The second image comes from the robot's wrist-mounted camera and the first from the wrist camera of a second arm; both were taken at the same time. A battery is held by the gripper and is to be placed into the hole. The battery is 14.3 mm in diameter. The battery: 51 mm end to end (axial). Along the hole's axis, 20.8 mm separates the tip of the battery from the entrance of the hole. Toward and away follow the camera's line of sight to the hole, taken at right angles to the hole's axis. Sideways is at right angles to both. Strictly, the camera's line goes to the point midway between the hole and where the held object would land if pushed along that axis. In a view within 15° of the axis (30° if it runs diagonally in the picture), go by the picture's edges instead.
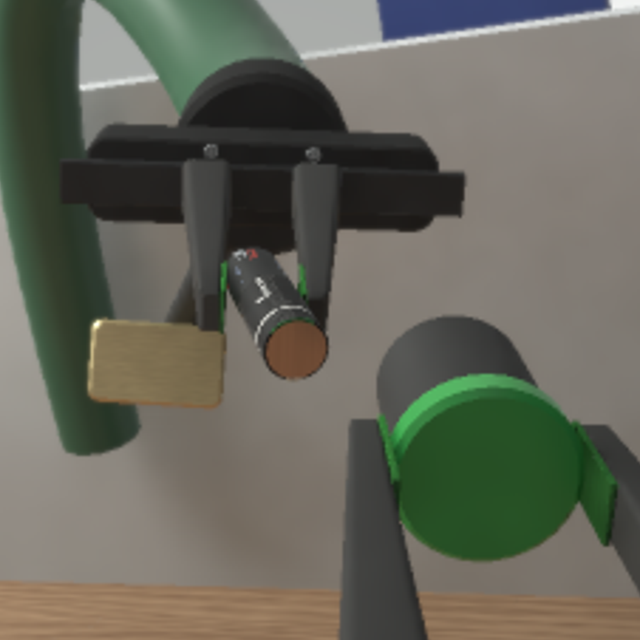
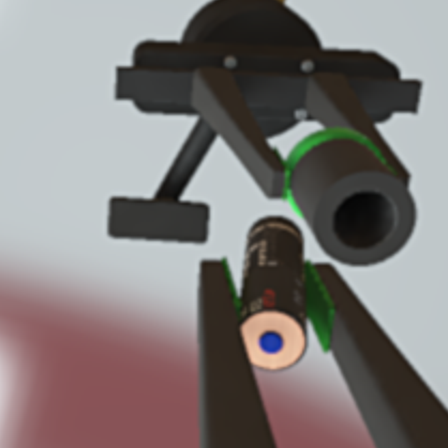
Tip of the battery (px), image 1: (296, 350)
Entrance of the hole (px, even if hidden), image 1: (450, 385)
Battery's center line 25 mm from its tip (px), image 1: (272, 309)
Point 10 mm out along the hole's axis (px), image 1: (442, 365)
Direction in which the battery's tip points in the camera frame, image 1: [0.18, 0.34, -0.92]
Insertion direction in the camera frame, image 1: [-0.02, 0.33, -0.94]
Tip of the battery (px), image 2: (274, 240)
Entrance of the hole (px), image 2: (364, 220)
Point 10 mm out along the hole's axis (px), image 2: (375, 234)
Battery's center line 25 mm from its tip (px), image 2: (273, 284)
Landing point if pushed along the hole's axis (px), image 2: (261, 210)
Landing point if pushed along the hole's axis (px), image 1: (299, 389)

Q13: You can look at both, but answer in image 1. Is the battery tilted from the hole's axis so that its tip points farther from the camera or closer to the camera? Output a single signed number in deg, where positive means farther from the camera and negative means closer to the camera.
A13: 4

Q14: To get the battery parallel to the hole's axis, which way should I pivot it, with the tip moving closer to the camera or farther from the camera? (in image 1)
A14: Closer

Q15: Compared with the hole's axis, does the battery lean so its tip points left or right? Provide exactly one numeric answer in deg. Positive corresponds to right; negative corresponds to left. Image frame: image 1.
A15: 10

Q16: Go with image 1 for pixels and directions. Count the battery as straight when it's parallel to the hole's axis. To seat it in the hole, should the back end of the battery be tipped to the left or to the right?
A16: right

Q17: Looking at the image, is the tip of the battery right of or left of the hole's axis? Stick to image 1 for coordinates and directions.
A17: Left

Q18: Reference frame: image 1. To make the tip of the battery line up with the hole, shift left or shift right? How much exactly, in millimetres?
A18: 28 mm right
